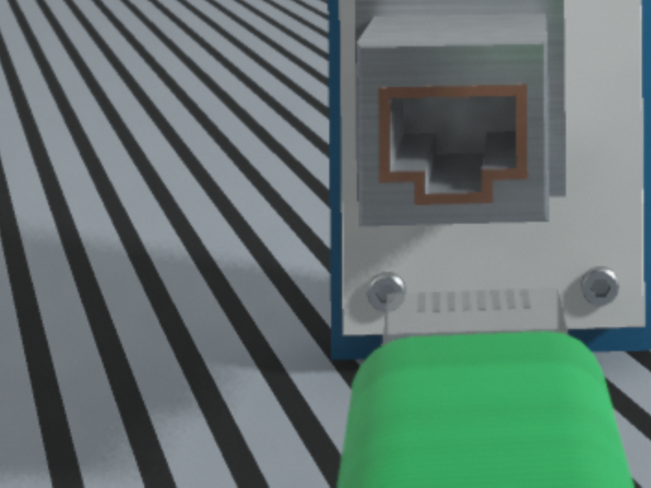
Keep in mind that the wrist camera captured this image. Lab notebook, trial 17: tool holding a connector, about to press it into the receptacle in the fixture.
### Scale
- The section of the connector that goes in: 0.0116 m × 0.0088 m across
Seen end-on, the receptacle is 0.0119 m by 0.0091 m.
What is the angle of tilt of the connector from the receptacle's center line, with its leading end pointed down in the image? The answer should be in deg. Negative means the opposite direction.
0

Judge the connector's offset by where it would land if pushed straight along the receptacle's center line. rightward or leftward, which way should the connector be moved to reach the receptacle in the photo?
leftward

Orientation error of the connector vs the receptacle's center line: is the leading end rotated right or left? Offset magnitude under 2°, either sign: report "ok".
left

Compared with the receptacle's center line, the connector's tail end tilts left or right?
right

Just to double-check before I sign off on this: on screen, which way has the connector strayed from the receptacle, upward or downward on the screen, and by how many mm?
Downward, 5 mm
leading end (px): (473, 337)
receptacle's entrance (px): (453, 133)
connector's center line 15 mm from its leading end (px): (478, 432)

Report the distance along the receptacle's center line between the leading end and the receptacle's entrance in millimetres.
Hard to tell when looking along the axis: roughly 29 to 45 mm. A side view would help.
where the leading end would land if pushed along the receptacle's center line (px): (488, 182)
